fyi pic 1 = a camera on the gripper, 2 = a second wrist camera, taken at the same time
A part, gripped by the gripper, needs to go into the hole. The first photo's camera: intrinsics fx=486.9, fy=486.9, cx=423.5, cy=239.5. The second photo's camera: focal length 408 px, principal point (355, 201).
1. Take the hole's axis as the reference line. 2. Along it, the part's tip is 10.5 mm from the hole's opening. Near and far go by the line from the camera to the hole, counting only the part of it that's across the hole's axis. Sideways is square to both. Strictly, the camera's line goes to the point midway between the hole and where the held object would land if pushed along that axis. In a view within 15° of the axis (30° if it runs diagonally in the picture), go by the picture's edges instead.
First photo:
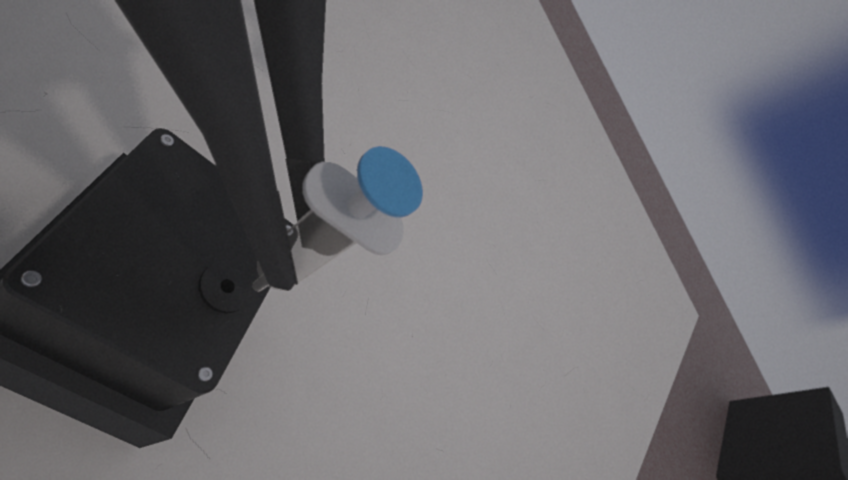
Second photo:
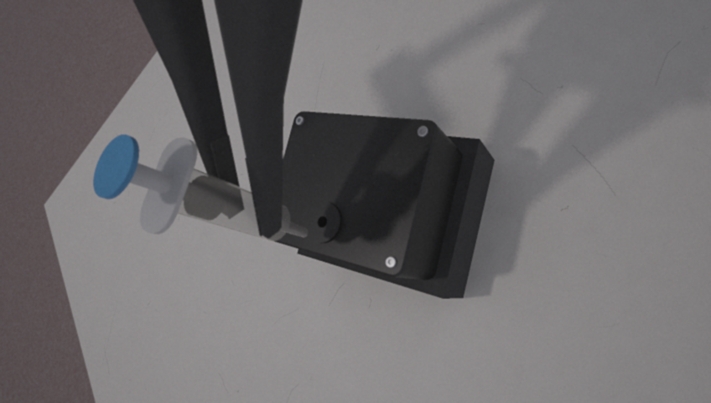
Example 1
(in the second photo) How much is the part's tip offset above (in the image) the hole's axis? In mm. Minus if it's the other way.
-6
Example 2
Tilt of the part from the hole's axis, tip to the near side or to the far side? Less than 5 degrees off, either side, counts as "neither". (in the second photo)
neither
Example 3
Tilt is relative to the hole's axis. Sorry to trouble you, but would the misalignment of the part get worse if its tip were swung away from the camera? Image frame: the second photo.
No
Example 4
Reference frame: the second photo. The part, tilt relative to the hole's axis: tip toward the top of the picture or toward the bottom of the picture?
down
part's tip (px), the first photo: (257, 286)
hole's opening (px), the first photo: (227, 286)
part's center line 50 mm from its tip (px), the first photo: (330, 228)
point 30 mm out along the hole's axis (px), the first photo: (270, 256)
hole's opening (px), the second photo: (322, 221)
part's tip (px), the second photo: (304, 232)
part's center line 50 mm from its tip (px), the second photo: (204, 197)
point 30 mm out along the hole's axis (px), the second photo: (276, 209)
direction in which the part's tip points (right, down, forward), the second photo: [0.51, 0.28, 0.81]
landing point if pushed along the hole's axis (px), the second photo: (319, 235)
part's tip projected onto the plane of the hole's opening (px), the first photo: (243, 295)
